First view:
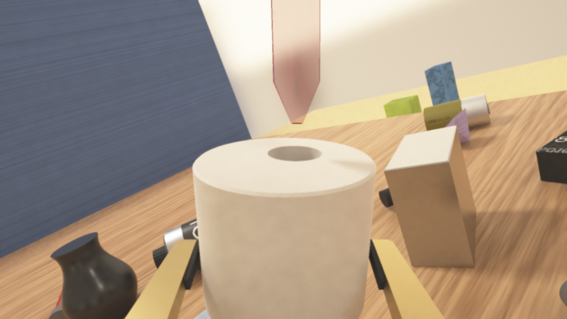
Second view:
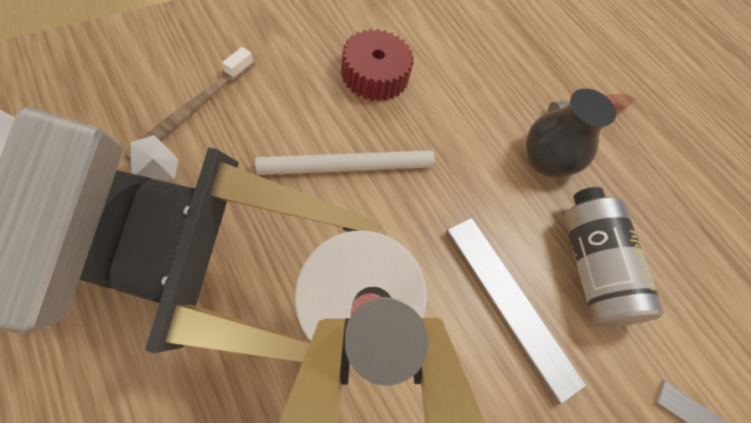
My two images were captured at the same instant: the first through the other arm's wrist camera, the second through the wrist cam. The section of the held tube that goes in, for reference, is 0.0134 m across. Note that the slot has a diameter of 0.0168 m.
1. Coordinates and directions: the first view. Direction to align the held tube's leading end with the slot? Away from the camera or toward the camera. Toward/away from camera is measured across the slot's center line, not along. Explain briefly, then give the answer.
Leading end at (297, 123), slot at (294, 152)
Gap along the axis ≈ 9.5 mm
Pushed straight in, it lands at (296, 154)
Its miss has a component of 1.3 px toward the camera
Scale that way ≈ 0.93 px/mm
Offset = 1.3 / 0.93 = 1.4 mm
Answer: away
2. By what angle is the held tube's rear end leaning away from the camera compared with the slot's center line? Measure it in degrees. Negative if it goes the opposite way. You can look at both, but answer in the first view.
4
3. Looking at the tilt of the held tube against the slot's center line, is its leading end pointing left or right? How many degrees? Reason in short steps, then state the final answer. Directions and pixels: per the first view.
Leading end at (297, 123)
30 mm back along its center line: (295, 13)
If it were straight, that would be at (298, 12)
The difference has a component of 2.7 px left
At about 3.71 px/mm, that's 2.7 / 3.71 = 0.7 mm
Its rear end leans asin(0.7 / 30) = 1° that way, so its leading end points right
Answer: right, 1°
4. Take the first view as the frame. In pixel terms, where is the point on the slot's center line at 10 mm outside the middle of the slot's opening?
(295, 120)
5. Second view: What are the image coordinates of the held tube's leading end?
(368, 310)
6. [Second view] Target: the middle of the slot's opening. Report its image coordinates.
(372, 308)
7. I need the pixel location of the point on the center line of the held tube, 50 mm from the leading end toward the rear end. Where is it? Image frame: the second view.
(377, 325)
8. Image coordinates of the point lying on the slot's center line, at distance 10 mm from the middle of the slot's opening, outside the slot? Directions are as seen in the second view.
(372, 310)
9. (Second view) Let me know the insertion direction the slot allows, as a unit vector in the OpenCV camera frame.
[0.01, 0.14, 0.99]
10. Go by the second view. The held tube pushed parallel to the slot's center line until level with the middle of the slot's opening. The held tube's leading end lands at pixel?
(369, 308)
